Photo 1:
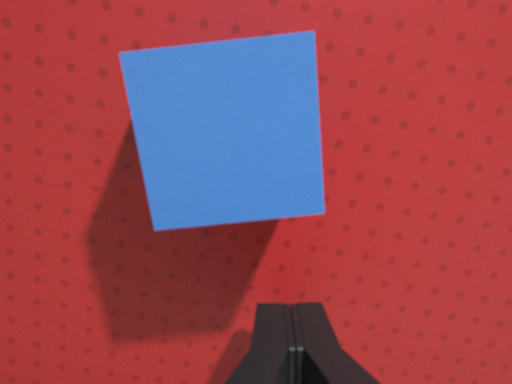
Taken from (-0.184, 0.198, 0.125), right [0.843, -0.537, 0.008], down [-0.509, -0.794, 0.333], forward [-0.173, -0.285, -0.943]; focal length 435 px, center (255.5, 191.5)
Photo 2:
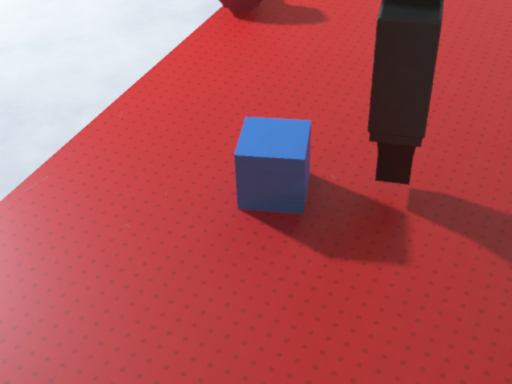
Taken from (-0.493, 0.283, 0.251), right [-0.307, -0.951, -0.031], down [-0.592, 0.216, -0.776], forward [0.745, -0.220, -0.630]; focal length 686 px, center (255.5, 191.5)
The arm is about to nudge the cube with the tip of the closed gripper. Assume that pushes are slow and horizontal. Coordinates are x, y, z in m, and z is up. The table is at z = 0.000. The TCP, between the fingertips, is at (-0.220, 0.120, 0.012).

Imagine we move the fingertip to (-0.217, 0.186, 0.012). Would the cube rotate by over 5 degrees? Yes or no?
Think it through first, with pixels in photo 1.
The push goes from (289, 328) to (169, 150).
In photo 1, it goes mostly up.
The center of mass is at (232, 121). Projected to the push's height, it's at (233, 116).
The push's line passes left of the center of mass.
Pushing up, left of the center of mass, turns it clockwise.
Answer: Yes
